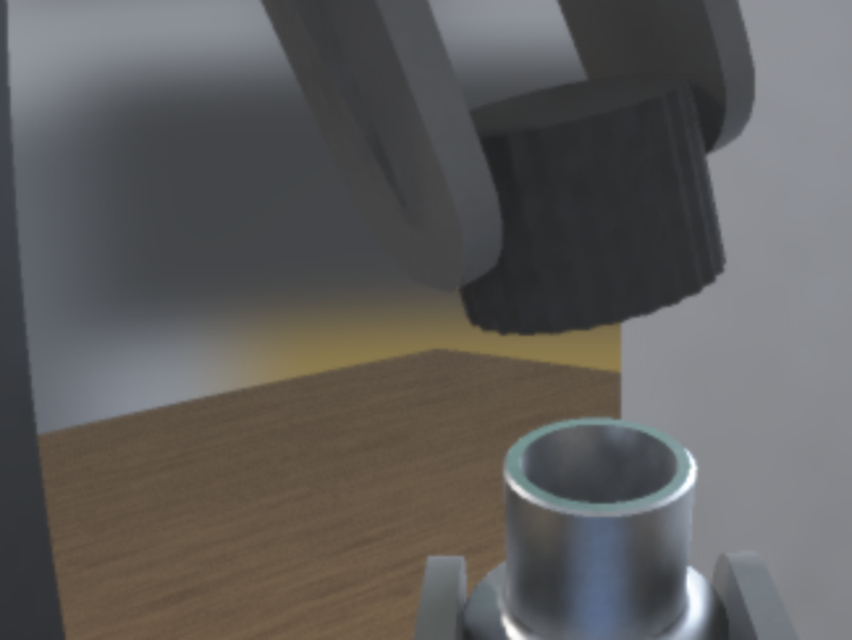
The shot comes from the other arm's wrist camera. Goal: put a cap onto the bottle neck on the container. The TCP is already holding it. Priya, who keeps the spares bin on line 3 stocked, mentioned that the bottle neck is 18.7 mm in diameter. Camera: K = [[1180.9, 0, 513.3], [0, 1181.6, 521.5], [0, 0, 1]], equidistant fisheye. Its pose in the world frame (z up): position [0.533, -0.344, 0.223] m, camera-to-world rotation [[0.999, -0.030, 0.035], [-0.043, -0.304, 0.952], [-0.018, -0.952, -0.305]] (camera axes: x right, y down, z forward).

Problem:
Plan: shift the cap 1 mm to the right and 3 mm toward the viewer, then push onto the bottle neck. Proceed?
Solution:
No. Swing the cap's tail end 13° to the right and 4° toward the viewer, pivoting on its leading end. Then make that move, and push it straight on.
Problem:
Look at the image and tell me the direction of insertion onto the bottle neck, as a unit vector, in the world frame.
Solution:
[0.01, 0.26, -0.97]
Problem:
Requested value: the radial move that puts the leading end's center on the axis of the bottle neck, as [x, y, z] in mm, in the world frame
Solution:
[0.4, -2.6, -0.7]
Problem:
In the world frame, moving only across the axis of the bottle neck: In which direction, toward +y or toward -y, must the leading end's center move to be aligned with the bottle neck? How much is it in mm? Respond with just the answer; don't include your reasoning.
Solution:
-y, 3 mm
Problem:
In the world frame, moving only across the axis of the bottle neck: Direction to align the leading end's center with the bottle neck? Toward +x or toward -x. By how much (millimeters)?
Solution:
0 mm
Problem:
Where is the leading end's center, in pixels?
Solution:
[595, 284]
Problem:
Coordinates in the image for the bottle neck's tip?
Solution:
[599, 461]
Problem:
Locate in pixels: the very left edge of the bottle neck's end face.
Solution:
[503, 459]
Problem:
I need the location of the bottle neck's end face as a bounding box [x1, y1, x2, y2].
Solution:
[503, 416, 695, 513]
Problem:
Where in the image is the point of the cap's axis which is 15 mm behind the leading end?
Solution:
[559, 128]
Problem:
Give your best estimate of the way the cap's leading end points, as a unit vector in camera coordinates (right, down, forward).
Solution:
[0.23, 0.86, 0.46]
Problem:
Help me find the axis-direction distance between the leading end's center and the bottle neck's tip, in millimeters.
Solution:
17 mm
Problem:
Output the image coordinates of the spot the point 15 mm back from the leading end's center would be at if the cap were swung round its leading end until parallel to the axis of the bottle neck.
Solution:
[596, 127]
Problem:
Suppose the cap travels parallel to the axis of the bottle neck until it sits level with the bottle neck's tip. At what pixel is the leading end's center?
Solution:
[592, 447]
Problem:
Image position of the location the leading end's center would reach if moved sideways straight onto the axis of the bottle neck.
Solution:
[602, 295]
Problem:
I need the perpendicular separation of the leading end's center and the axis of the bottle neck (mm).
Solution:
3 mm
